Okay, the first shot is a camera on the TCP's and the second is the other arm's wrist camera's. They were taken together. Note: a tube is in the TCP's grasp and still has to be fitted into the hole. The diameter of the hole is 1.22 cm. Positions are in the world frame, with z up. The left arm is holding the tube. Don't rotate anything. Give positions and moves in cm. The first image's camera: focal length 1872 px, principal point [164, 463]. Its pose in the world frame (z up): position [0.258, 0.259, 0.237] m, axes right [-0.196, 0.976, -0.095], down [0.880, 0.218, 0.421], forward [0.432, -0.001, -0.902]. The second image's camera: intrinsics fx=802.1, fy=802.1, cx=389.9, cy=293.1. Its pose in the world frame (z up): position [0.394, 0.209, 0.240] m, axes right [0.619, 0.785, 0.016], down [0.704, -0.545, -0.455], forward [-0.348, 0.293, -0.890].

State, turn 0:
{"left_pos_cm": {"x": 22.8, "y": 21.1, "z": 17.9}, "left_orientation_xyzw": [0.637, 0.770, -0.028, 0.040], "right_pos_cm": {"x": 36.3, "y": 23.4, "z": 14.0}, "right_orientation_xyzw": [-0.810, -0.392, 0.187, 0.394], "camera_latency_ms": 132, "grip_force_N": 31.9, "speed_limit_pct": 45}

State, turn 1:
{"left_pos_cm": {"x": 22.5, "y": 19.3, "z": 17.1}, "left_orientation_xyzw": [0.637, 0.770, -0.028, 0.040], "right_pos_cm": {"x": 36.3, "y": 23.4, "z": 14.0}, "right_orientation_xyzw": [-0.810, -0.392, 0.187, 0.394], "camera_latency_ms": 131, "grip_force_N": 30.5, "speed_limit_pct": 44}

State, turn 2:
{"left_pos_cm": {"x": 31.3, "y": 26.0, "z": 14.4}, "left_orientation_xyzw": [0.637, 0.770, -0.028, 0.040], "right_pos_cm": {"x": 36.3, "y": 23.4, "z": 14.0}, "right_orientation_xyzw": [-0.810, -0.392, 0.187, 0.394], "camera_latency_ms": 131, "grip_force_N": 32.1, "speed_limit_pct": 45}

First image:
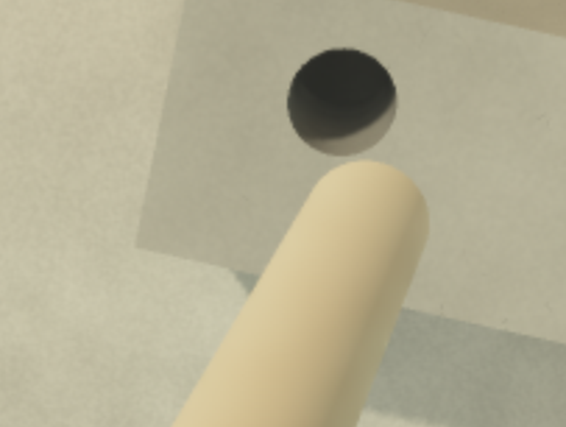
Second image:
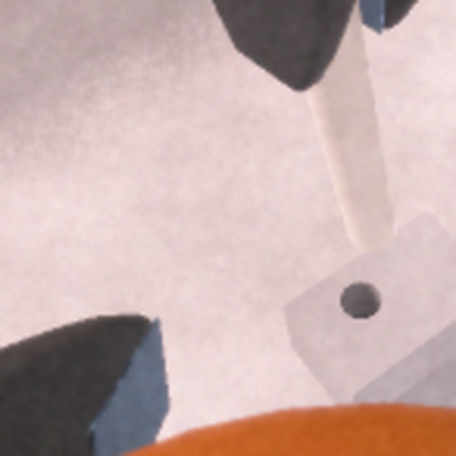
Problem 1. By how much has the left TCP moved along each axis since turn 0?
{"x": 8.5, "y": 4.9, "z": -3.5}

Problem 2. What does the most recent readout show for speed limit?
45%

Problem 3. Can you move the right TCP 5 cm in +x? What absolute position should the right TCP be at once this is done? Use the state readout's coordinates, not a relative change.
{"x": 41.3, "y": 23.4, "z": 14.0}

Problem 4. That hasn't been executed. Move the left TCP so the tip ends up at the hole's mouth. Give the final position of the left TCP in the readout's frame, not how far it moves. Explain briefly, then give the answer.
Now at {"x": 31.3, "y": 26.0, "z": 14.4}
Move by {"x": -0.1, "y": -0.3, "z": -3.7}
x: 31.3 - 0.1 = 31.2
y: 26.0 - 0.3 = 25.7
z: 14.4 - 3.7 = 10.7
=> {"x": 31.2, "y": 25.7, "z": 10.7}
